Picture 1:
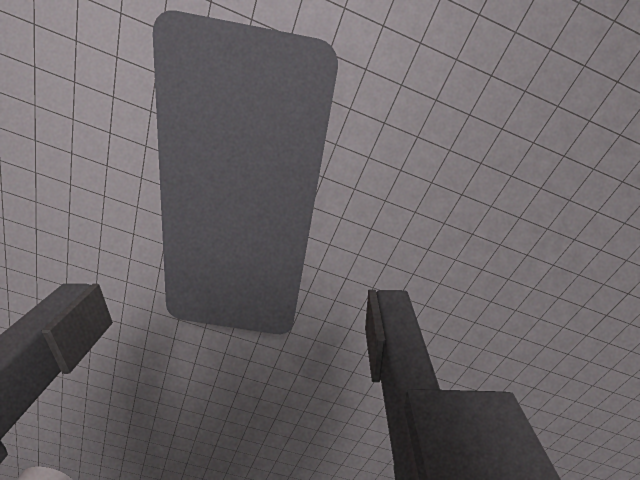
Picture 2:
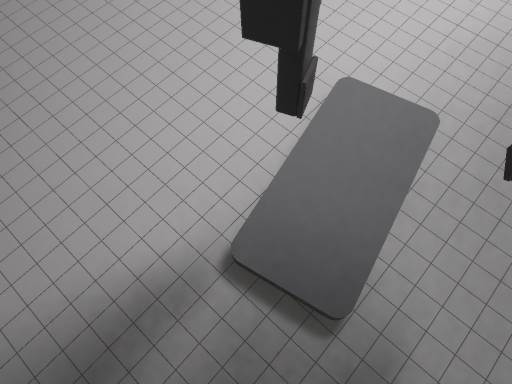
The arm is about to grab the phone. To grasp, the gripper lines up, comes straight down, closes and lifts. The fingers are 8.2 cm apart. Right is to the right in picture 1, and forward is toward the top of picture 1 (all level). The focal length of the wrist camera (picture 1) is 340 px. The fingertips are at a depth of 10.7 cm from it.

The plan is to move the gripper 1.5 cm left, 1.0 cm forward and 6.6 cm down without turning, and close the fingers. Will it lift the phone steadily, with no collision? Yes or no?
Yes

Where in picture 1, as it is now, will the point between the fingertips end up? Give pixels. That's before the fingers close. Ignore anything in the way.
[236, 201]

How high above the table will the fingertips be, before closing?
0.5 cm
